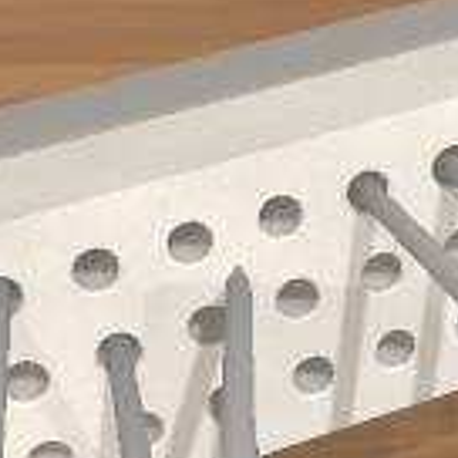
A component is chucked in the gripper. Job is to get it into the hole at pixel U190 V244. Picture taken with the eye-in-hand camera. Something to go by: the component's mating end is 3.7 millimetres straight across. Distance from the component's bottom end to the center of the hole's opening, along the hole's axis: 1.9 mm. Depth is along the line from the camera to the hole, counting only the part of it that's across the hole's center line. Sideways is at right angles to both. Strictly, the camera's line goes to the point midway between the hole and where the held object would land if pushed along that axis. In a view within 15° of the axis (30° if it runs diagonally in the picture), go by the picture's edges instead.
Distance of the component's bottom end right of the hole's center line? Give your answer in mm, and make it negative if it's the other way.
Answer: 5.1
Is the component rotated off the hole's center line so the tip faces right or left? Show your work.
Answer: Tip at [238, 266]
30 mm back along its center line: [238, 389]
If it were straight, that would be at [293, 378]
The difference has a component of 55.7 px left
At about 8.78 px/mm, that's 55.7 / 8.78 = 6.3 mm
Its tail end leans asin(6.3 / 30) = 12° that way, so its tip points right
Answer: Right
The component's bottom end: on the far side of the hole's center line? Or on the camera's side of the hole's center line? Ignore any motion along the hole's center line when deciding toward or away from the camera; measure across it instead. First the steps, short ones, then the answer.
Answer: Tip at [238, 266], hole at [190, 244]
Gap along the axis ≈ 1.9 mm
Pushed straight in, it lands at [235, 261]
Its miss has a component of 34.1 px away from the camera
Scale that way ≈ 6.13 px/mm
Offset = 34.1 / 6.13 = 5.6 mm
Answer: Far side
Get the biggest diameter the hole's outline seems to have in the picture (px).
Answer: 45
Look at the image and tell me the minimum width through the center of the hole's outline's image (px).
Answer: 40
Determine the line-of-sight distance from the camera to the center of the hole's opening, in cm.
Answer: 13.3 cm
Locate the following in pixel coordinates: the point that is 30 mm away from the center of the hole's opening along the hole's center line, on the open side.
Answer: [232, 350]
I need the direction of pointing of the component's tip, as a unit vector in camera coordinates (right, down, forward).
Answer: [-0.02, -0.28, 0.96]
